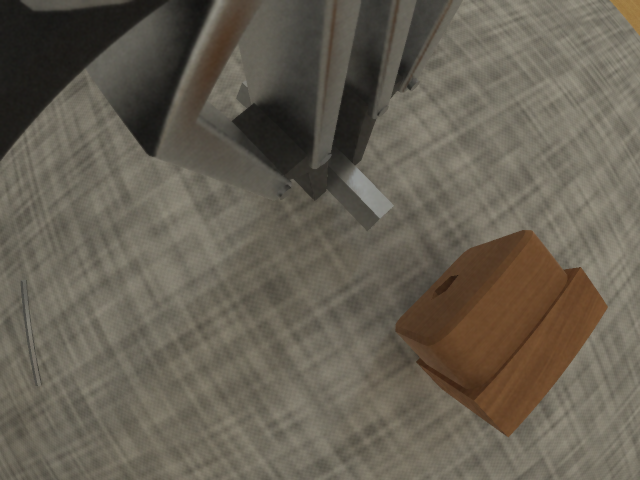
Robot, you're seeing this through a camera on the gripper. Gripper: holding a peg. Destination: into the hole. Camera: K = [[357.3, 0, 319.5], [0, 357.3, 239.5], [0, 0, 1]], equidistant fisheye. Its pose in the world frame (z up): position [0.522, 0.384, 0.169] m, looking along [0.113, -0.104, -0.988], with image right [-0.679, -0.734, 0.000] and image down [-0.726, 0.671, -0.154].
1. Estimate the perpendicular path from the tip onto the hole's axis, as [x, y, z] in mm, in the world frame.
[0.0, 0.0, 0.0]

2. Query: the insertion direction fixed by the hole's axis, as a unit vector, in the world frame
[-1.00, 0.00, 0.00]

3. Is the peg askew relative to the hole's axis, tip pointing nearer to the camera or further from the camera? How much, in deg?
0.1 degrees further

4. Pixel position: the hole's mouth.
[444, 286]

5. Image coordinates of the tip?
[381, 218]

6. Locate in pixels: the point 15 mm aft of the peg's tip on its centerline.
[355, 192]

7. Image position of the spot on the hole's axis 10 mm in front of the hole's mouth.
[428, 269]

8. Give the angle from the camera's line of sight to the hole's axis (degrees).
77.4

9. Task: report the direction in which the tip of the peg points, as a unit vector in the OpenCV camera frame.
[0.68, 0.73, -0.11]

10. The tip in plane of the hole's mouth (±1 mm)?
no

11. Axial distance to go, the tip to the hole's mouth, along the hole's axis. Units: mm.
38.5 mm

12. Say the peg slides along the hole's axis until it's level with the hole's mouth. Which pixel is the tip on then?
[444, 286]
